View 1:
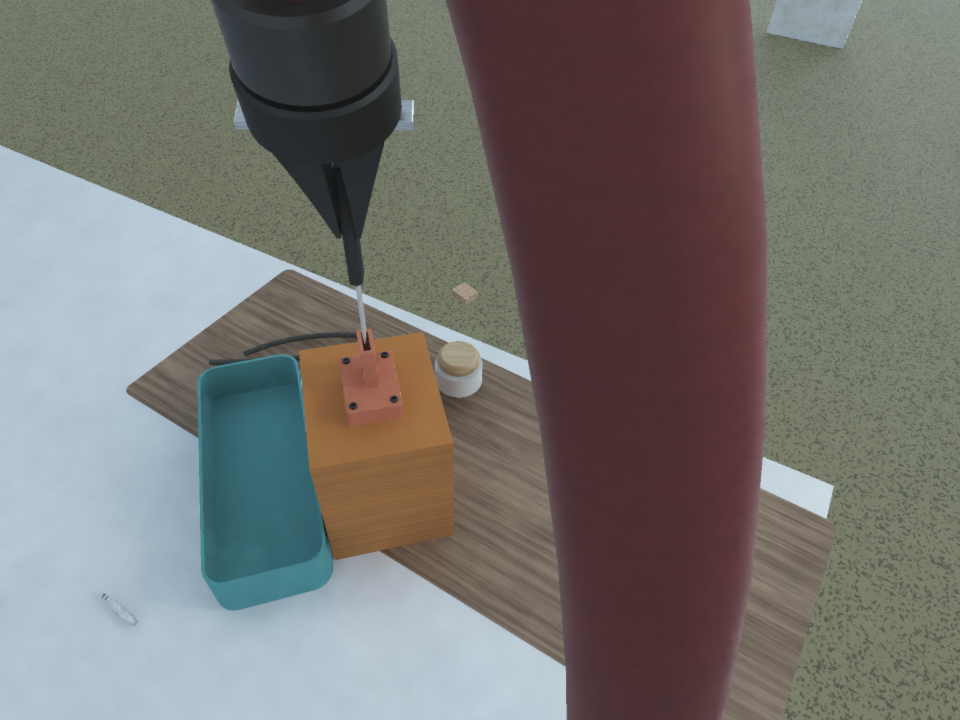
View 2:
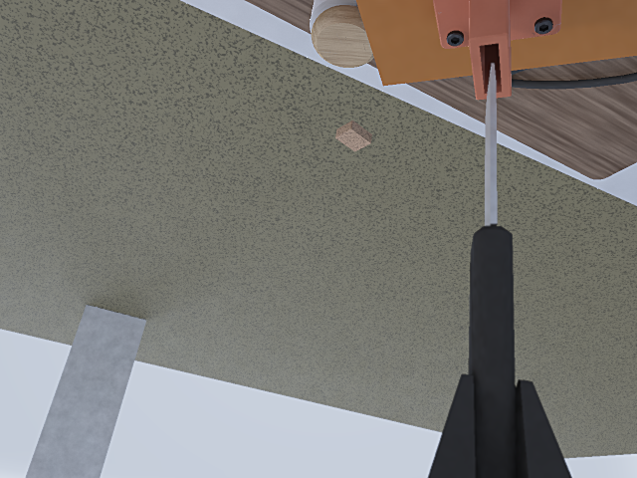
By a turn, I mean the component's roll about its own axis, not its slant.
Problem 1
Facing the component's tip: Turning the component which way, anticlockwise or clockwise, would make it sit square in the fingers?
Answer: Anticlockwise
